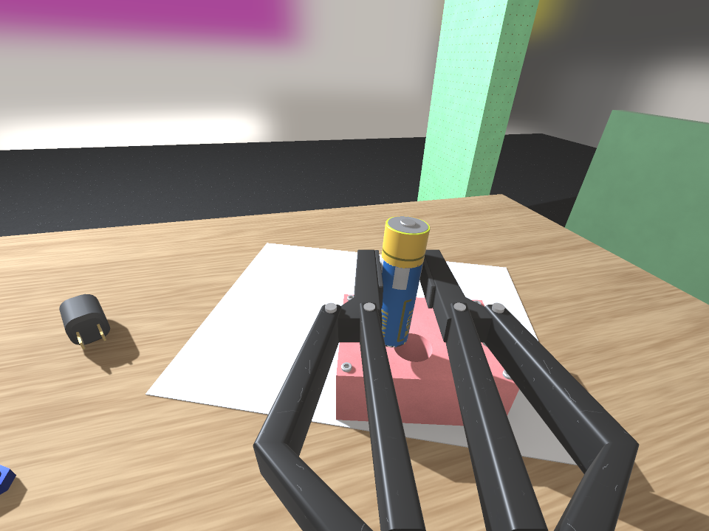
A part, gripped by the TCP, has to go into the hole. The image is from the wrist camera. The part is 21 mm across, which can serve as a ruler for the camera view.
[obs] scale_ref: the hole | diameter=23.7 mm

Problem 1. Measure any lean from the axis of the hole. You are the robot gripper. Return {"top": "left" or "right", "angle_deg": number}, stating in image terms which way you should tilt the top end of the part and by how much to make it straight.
{"top": "left", "angle_deg": 2}
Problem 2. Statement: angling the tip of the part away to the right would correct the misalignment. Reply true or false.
true
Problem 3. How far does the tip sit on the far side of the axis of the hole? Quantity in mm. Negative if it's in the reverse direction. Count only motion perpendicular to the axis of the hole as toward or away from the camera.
-7.2
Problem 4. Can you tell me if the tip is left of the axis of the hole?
Yes
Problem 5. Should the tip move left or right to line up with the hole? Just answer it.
Right
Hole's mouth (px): (412, 346)
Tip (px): (389, 334)
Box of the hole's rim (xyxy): [393, 333, 432, 361]
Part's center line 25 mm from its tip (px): (395, 300)
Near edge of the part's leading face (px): (387, 347)
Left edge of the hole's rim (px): (393, 343)
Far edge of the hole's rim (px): (414, 333)
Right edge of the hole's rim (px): (432, 350)
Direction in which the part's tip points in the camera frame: [-0.07, 0.85, 0.52]
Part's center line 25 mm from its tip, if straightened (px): (393, 300)
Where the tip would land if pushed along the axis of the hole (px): (387, 351)
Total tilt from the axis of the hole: 2 deg
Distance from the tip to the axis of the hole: 16.2 mm
